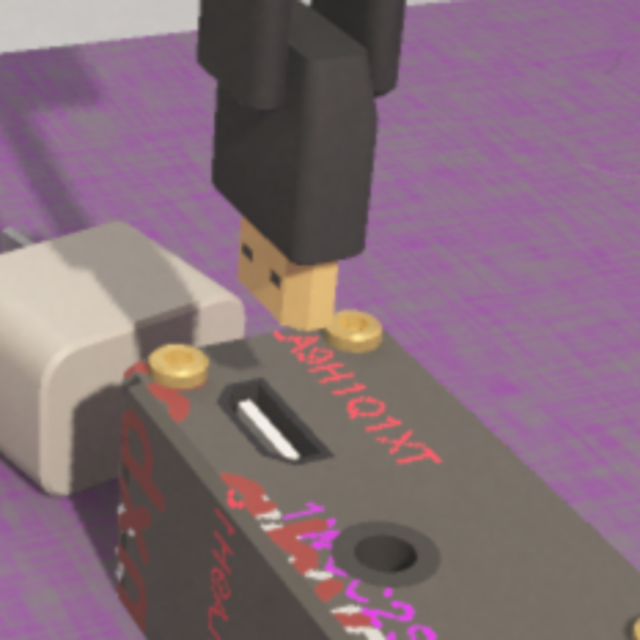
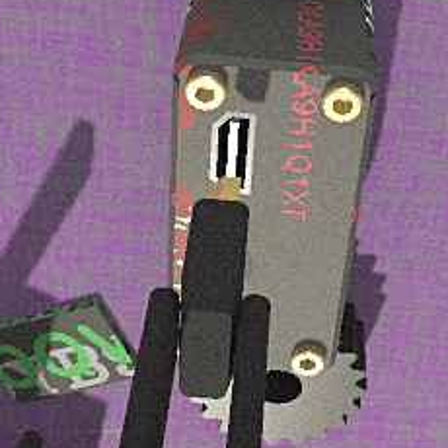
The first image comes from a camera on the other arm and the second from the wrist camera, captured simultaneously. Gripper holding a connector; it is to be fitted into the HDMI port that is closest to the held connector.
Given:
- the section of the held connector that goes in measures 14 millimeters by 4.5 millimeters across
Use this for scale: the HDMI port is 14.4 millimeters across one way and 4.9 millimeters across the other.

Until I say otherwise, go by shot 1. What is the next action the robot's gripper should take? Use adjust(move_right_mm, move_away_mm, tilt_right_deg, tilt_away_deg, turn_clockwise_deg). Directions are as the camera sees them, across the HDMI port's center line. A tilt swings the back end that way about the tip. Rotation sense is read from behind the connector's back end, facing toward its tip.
adjust(0.0, 0.1, 0, 0, 0)
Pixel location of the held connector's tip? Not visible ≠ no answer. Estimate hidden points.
(278, 299)
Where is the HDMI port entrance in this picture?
(268, 422)
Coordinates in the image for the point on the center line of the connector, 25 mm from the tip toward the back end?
(297, 66)
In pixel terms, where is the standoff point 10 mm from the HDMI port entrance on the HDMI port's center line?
(275, 340)
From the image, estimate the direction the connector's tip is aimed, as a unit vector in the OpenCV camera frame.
[-0.04, 0.84, 0.54]
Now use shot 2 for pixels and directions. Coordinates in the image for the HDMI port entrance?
(232, 153)
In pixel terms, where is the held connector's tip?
(224, 211)
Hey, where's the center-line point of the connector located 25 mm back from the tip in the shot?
(208, 333)
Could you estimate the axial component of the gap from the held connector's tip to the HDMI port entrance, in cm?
1.5 cm
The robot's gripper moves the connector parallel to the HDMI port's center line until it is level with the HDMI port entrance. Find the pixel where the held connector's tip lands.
(231, 153)
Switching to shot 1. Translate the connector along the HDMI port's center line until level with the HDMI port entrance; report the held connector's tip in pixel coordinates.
(268, 422)
